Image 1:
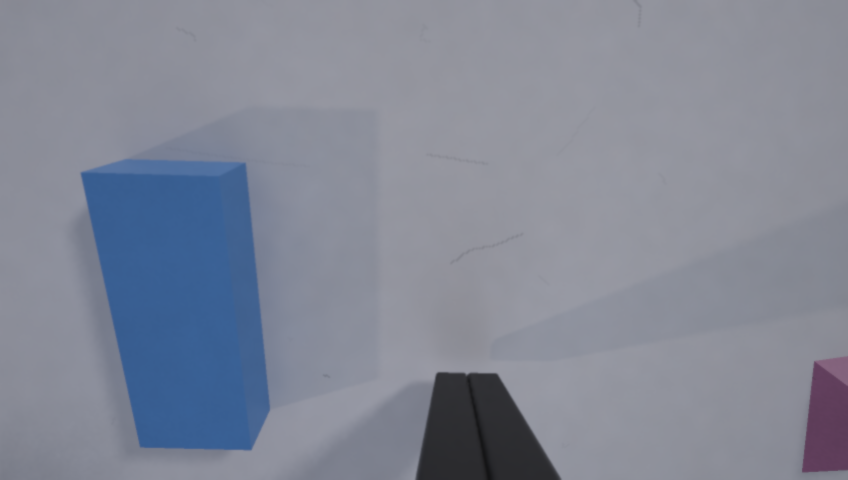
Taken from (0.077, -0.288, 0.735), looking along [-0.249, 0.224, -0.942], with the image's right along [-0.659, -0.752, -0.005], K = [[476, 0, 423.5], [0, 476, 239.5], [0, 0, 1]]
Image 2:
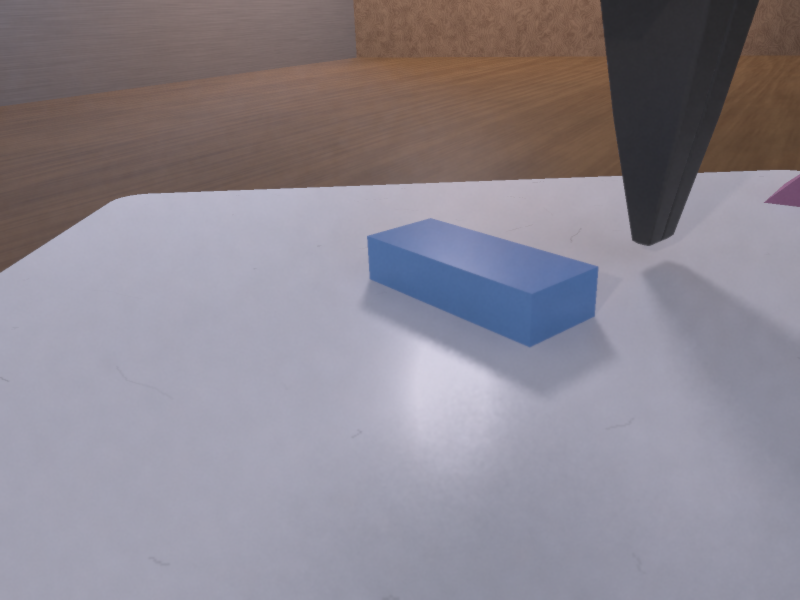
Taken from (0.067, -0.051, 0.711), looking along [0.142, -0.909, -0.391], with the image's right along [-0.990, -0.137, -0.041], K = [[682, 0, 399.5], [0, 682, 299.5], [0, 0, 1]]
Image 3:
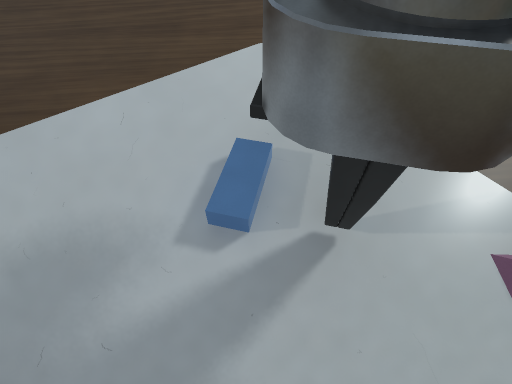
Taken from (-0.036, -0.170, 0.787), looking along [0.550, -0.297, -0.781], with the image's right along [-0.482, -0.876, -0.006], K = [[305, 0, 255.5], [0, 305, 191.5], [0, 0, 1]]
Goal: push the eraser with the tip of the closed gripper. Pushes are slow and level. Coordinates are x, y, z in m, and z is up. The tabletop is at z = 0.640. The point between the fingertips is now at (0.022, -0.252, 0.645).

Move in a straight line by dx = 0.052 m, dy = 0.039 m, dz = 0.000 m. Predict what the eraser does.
It slides, and turns clockwise by about 30° (seen from above).

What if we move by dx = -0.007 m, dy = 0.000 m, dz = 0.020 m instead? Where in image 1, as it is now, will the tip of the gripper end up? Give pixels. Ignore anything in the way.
(499, 471)
